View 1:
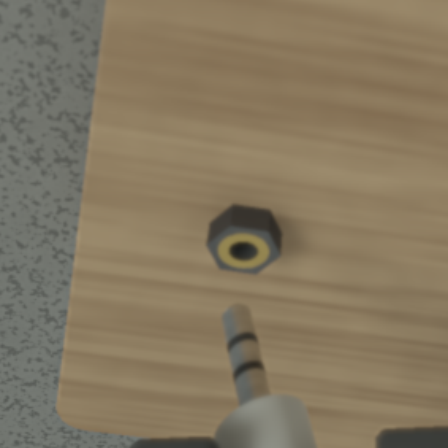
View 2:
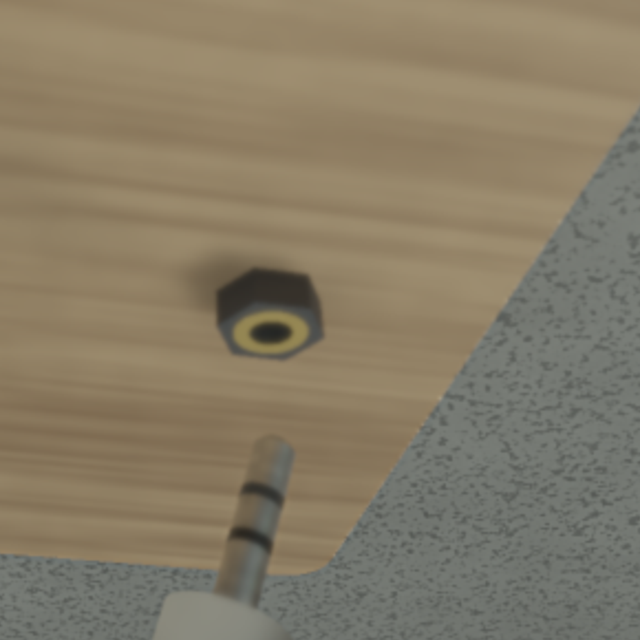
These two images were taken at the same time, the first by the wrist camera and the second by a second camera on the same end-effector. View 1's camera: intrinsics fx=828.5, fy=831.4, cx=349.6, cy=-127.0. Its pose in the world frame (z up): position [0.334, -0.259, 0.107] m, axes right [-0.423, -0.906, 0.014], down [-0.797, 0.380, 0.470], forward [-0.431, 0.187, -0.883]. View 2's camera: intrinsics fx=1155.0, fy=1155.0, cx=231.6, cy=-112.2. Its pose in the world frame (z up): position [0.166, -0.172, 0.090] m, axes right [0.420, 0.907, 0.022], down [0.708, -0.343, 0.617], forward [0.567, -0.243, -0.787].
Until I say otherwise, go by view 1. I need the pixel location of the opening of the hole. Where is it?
[243, 250]
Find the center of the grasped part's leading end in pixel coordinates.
[235, 311]
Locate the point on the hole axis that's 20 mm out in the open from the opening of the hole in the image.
[225, 410]
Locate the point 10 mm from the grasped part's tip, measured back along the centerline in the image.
[252, 390]
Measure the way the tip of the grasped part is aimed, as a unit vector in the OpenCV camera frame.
[-0.31, -0.43, 0.85]
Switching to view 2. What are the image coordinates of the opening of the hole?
[270, 332]
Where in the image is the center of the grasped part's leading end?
[276, 442]
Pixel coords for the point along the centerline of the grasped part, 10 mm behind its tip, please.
[243, 568]
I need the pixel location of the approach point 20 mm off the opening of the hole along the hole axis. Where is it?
[283, 577]
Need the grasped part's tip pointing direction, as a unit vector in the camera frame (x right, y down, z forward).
[0.28, -0.61, 0.75]
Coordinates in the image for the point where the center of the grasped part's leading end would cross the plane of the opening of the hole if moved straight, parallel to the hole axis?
[270, 340]
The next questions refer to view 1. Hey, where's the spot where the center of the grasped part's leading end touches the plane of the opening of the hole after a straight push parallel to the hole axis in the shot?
[242, 244]
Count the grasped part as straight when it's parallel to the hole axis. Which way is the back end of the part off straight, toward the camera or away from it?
Toward the camera, by 3°.
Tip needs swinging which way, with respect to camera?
Toward the camera.
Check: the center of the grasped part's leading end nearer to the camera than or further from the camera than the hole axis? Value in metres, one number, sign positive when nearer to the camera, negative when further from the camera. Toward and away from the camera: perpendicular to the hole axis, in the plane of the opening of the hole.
0.0012
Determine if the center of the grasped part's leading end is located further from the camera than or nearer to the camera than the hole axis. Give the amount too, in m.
nearer, 0.0012 m
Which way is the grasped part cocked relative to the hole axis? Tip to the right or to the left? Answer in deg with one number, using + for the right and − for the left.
-17
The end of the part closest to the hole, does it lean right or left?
It leans left.
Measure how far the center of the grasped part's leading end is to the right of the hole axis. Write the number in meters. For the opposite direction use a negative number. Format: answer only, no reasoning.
-0.0002
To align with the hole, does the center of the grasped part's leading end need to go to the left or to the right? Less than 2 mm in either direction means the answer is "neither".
neither
